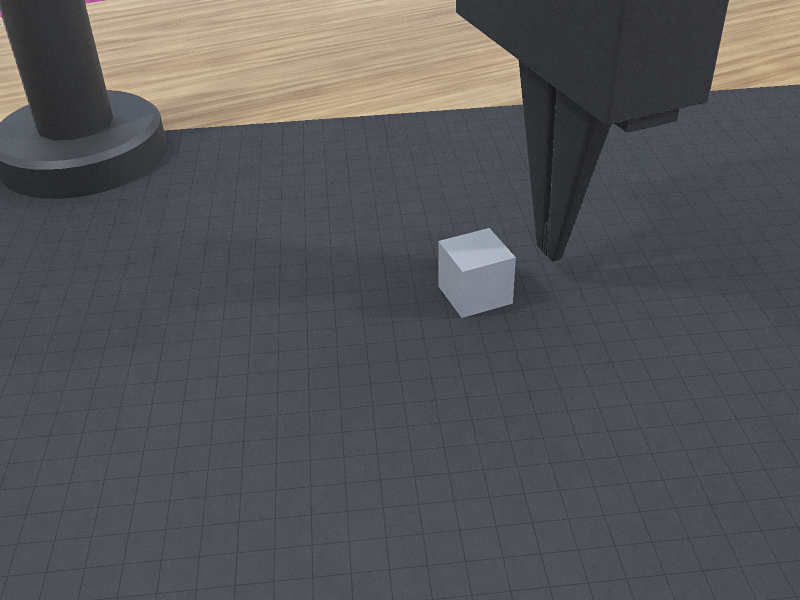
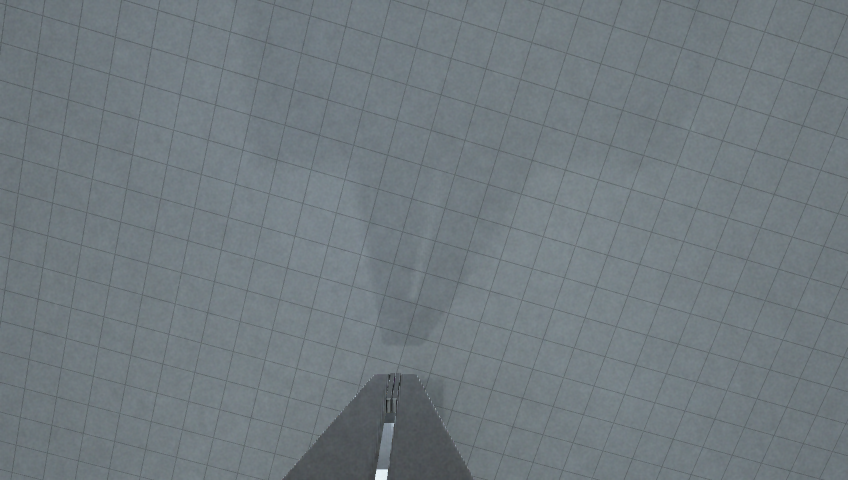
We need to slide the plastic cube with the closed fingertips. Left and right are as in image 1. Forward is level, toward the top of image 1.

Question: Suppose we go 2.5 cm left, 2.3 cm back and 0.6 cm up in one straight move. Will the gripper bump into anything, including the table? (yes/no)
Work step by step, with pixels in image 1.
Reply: Path of the gripper's tip: (548, 253) to (495, 275)
Height above the table: 1.1 cm to 1.7 cm
After 2.3 cm, a finger hits the plastic cube at (508, 250).
Answer: yes
